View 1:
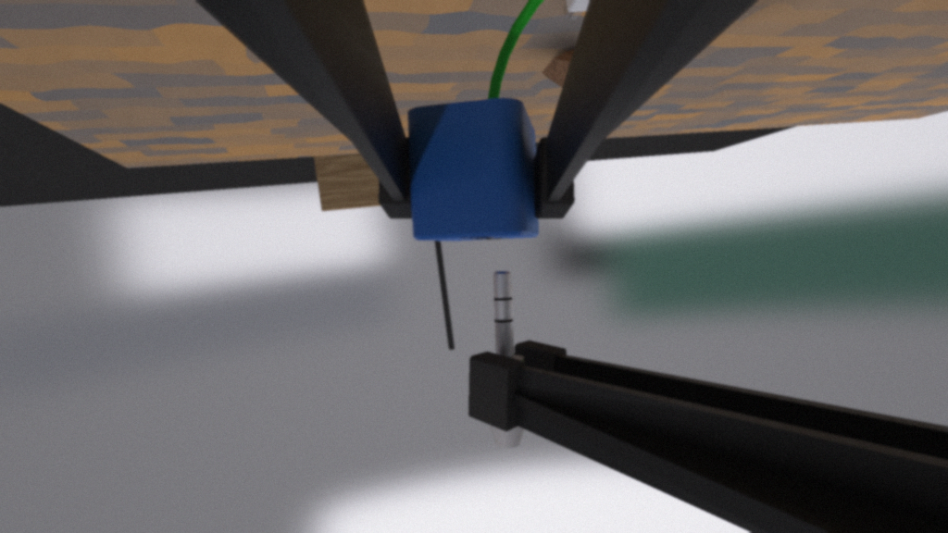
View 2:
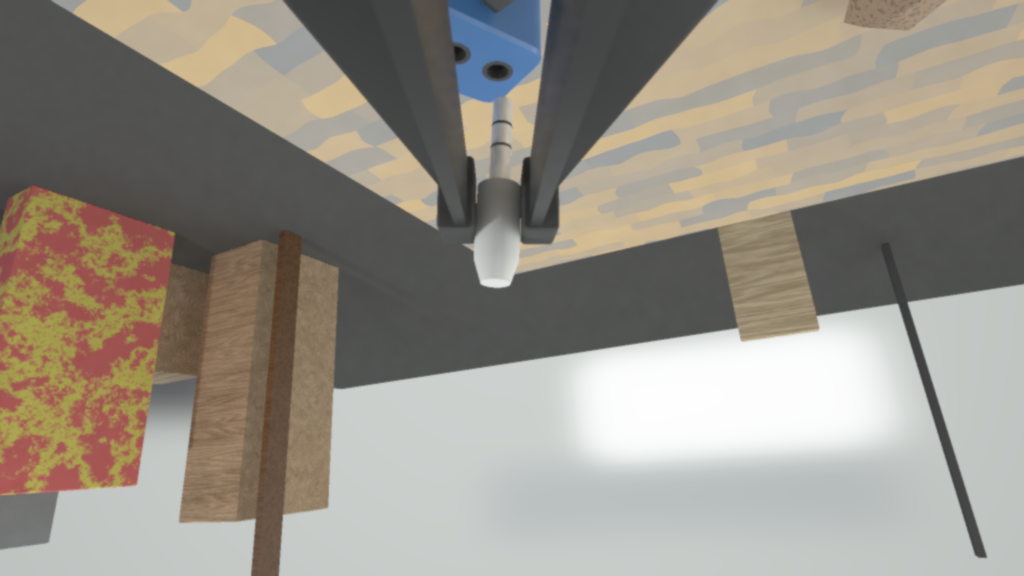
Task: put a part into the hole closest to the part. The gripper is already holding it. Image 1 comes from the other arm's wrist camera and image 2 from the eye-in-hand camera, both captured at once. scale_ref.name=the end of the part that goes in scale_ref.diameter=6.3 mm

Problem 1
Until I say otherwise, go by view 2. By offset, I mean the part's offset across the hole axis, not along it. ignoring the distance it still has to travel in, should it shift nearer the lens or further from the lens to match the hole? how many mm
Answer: further from the lens, 1 mm
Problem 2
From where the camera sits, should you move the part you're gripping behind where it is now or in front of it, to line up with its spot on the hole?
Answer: Behind
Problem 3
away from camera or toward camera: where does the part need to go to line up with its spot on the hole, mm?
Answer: away from camera, 1 mm
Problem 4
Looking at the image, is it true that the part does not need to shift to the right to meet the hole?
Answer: Yes
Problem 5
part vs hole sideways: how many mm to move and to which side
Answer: 2 mm, left
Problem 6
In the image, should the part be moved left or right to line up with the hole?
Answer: Left
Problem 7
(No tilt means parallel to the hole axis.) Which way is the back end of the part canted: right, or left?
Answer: It's canted left.
